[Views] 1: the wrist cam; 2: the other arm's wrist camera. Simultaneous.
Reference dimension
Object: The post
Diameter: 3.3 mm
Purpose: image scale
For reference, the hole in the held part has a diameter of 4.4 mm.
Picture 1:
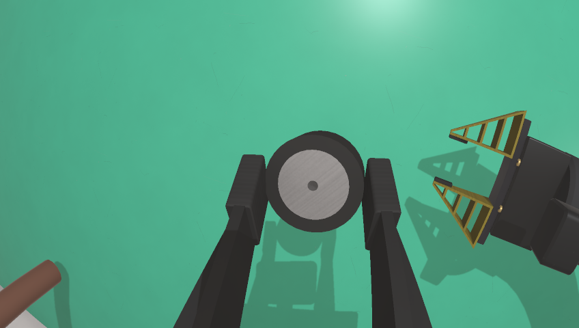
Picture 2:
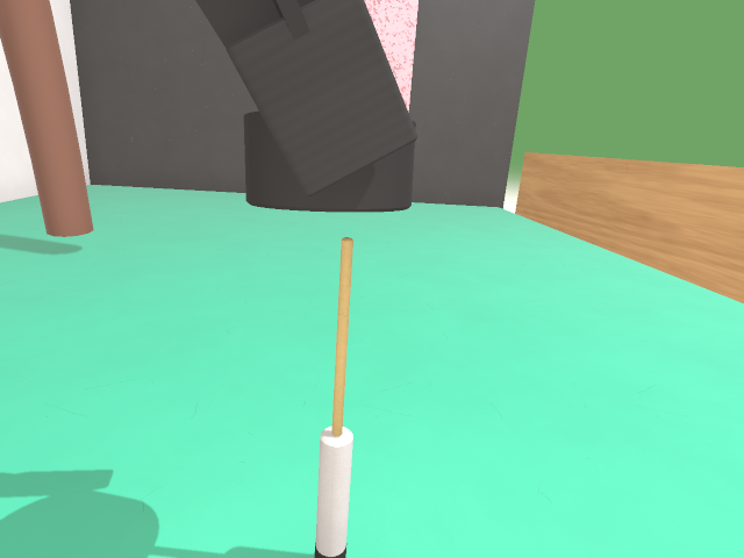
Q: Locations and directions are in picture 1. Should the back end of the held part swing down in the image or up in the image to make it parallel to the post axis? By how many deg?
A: up, 1°
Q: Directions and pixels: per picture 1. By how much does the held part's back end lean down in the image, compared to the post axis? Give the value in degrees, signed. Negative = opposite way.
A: 1
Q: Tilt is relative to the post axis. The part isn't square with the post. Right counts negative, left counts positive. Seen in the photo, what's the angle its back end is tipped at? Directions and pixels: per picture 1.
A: 4°
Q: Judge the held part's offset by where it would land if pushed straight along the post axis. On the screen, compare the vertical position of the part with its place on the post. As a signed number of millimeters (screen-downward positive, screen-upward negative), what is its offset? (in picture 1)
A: +5 mm
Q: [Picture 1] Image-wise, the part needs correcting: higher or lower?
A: Higher
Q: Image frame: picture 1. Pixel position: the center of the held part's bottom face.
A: (320, 174)
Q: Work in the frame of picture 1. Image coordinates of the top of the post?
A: (322, 160)
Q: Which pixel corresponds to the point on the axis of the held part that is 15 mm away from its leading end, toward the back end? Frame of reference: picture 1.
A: (315, 182)
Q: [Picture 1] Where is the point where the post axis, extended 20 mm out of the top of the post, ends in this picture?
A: (318, 168)
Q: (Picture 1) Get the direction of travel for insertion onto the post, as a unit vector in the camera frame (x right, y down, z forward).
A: [0.19, -0.18, 0.96]
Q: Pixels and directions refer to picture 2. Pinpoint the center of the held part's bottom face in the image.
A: (330, 205)
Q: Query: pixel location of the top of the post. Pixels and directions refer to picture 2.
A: (347, 238)
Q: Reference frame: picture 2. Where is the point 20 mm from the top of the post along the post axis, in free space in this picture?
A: (351, 161)
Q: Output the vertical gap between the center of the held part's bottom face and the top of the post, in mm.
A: 9 mm
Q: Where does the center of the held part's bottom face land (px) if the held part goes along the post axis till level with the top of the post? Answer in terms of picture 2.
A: (328, 237)
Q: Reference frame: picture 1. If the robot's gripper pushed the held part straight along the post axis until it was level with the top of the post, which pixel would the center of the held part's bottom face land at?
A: (322, 170)
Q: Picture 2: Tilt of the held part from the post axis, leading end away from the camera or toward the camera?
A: toward
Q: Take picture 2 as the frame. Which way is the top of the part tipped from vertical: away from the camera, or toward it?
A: away
